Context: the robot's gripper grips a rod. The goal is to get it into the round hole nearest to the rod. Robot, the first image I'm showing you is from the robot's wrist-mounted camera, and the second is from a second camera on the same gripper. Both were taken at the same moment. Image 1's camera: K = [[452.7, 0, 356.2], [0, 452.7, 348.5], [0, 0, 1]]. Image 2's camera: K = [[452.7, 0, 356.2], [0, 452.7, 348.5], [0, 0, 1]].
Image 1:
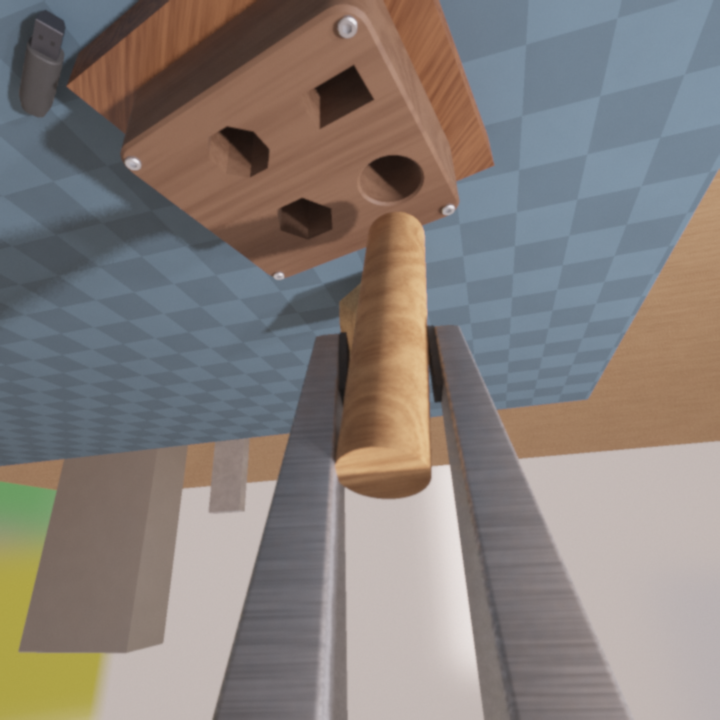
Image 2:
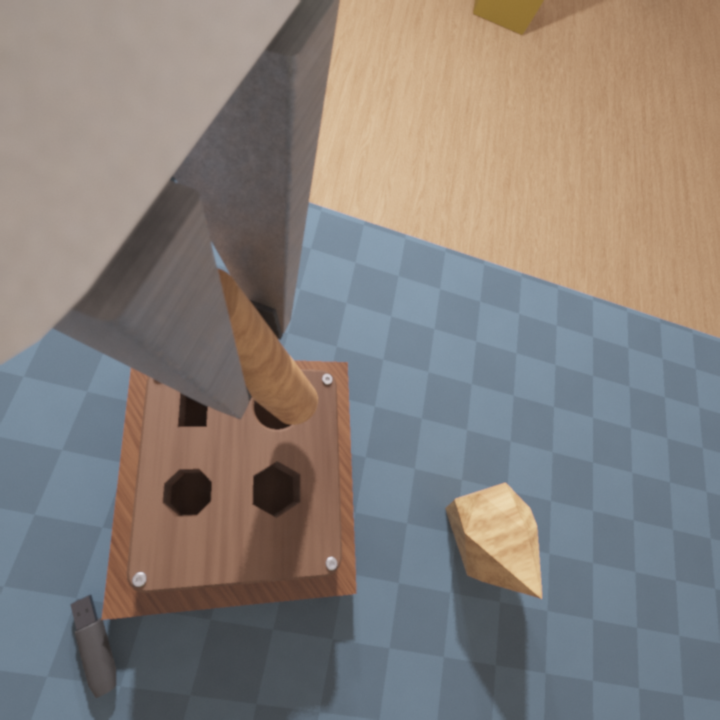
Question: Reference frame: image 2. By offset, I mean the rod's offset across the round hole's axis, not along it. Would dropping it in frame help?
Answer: No

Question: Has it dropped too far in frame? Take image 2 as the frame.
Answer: Yes

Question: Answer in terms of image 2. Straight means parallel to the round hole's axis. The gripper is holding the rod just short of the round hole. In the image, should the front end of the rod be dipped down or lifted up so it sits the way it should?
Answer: up

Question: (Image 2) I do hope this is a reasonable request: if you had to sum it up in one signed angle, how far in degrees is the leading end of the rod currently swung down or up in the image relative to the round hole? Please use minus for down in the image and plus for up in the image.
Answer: -3°

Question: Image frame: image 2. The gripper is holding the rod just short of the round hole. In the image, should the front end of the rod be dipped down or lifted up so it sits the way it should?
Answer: up

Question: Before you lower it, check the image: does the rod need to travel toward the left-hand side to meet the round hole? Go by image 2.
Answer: Yes

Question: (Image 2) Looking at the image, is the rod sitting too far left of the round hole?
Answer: No

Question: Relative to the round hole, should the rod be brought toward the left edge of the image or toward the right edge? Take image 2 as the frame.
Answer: It should be brought toward the left edge.

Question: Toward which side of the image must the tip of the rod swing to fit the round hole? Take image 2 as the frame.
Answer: Left

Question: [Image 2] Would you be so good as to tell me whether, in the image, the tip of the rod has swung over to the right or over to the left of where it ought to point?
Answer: It has swung 22° over to the right.
